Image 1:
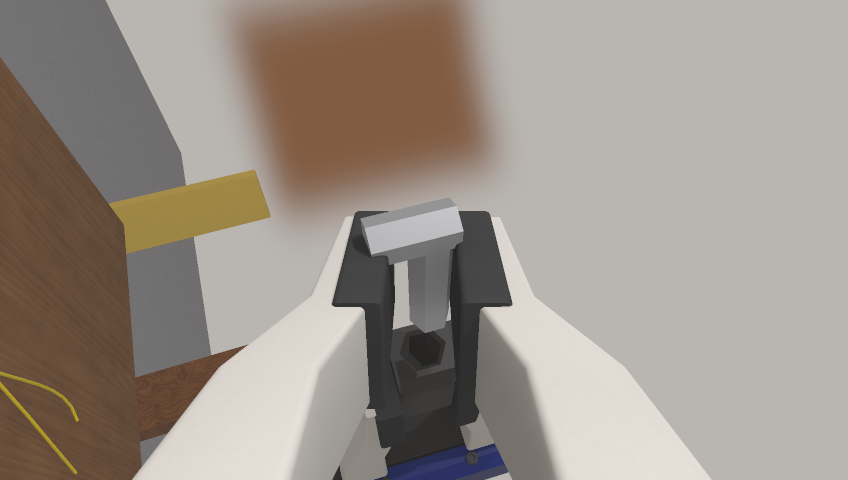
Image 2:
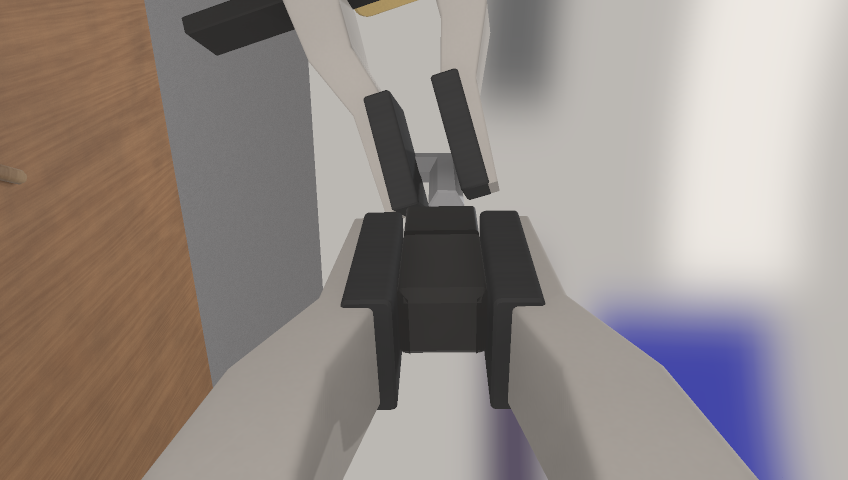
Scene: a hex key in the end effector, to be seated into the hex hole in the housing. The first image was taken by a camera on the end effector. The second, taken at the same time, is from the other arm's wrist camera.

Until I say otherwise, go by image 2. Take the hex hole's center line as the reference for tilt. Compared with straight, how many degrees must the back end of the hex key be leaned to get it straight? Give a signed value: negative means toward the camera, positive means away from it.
-3°
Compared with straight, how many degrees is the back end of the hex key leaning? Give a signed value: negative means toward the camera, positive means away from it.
+3°
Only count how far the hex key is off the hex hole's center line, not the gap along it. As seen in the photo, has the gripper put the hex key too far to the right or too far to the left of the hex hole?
It has put it too far to the right.
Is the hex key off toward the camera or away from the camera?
away from the camera
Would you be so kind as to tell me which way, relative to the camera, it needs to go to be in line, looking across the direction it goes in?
Toward the camera
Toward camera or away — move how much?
1 mm toward the camera.
